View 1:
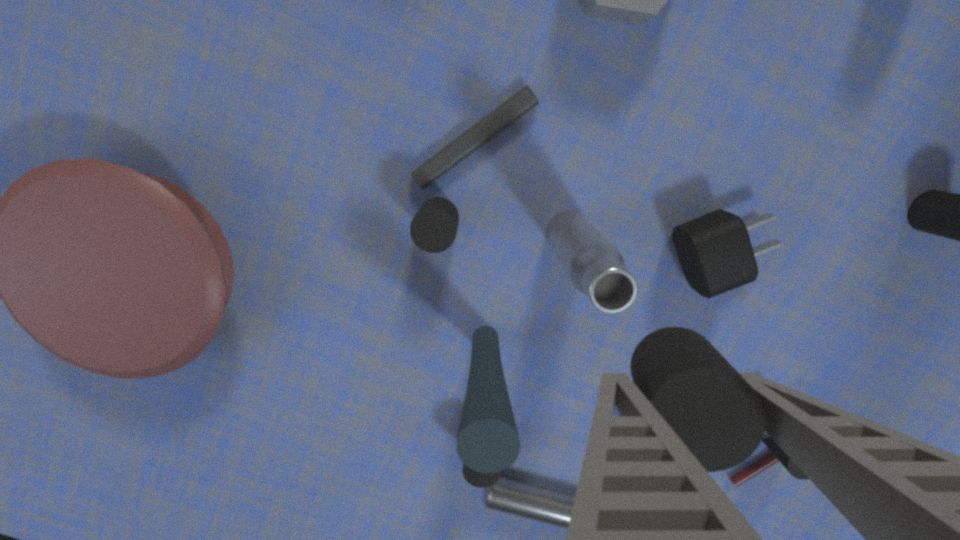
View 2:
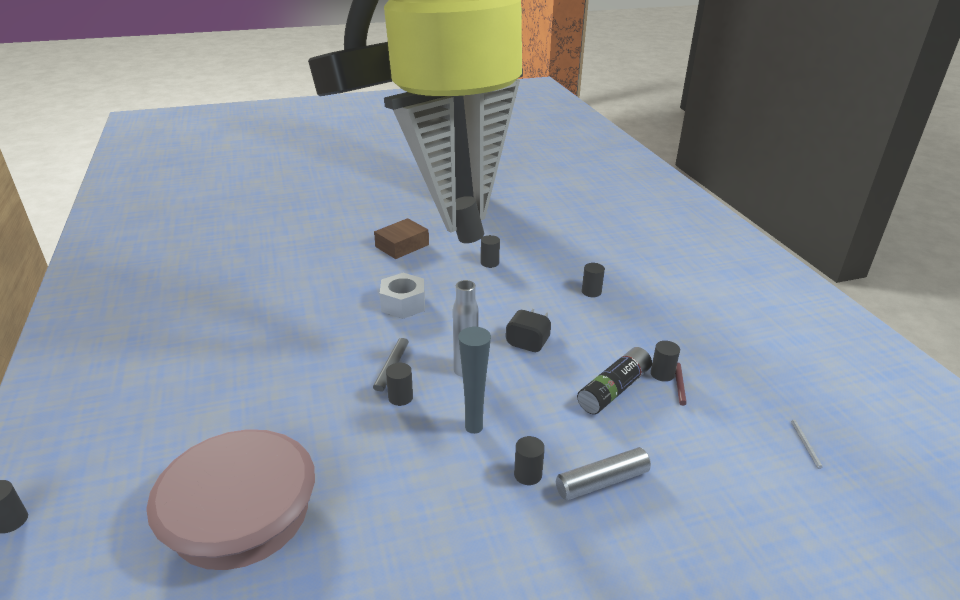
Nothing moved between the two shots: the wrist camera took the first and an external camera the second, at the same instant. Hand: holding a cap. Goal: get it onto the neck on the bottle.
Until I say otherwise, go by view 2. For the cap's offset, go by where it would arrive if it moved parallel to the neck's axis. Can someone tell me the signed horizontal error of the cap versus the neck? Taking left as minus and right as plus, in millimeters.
+4.2 mm
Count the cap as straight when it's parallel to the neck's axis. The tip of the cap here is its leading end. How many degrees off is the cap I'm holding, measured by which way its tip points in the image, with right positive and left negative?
14°
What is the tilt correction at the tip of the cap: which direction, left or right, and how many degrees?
Left, 14°
